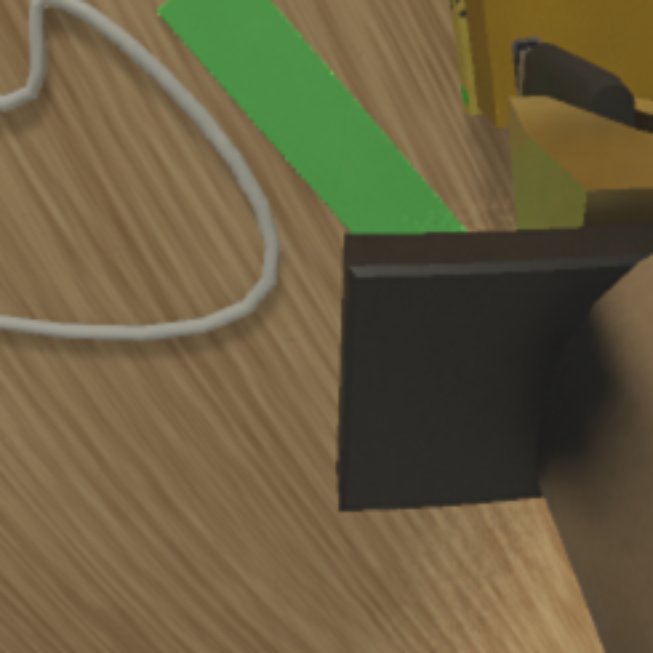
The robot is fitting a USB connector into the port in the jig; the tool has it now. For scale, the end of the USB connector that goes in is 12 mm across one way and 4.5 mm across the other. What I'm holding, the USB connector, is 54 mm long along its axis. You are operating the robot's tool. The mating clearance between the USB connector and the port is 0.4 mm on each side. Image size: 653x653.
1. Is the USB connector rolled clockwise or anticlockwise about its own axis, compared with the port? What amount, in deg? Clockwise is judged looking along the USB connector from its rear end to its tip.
10° clockwise
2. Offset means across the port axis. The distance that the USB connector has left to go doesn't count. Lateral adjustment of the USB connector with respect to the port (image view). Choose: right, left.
Right
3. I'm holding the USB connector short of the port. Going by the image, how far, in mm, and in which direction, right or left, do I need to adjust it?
1.3 mm, right
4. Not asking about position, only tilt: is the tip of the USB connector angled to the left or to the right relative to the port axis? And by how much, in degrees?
2° right
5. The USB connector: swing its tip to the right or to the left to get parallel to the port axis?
left
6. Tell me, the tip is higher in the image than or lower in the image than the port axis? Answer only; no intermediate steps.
lower
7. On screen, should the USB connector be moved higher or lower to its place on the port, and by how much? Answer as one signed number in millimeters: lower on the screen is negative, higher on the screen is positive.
+1.1 mm
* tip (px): (527, 77)
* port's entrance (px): (529, 69)
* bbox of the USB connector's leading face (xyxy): [516, 49, 539, 103]
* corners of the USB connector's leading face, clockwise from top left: (519, 49), (539, 50), (536, 103), (516, 103)
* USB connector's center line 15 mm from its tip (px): (545, 89)
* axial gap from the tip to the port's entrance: 3.3 mm
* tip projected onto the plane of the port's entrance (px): (523, 74)
